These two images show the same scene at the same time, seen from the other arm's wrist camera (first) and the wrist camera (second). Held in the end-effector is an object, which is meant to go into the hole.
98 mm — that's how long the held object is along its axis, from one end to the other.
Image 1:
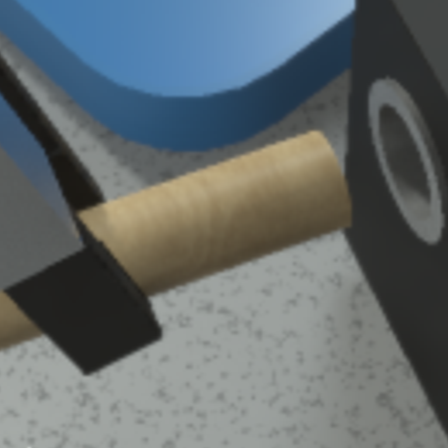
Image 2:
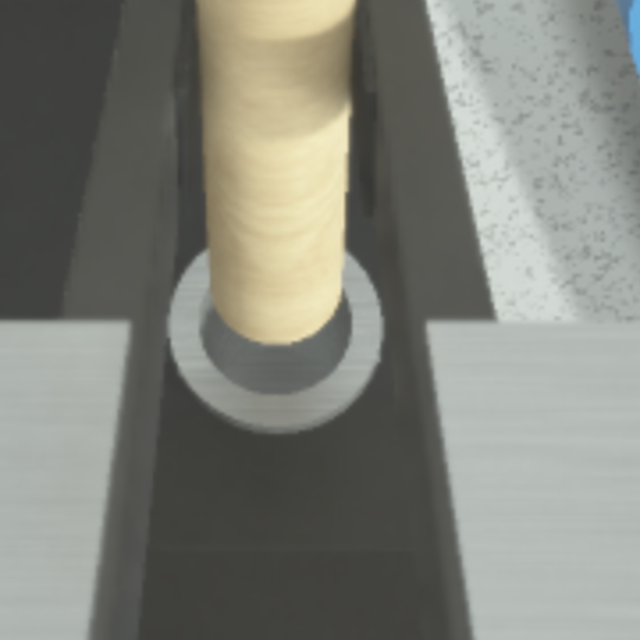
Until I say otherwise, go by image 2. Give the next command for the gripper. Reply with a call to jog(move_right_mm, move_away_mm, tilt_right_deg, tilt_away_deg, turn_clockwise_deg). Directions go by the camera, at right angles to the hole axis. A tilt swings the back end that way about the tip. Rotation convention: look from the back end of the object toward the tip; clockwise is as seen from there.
jog(-0.1, 3.0, 0, 0, 0)
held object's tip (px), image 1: (331, 178)
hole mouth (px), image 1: (404, 162)
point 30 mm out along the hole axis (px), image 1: (240, 220)
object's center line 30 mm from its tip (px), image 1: (163, 237)
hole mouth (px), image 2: (275, 319)
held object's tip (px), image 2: (275, 280)
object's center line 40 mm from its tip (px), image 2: (275, 67)
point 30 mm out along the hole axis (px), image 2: (274, 179)
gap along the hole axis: 14 mm
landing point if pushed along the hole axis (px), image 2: (275, 340)
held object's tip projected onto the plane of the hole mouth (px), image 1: (405, 152)
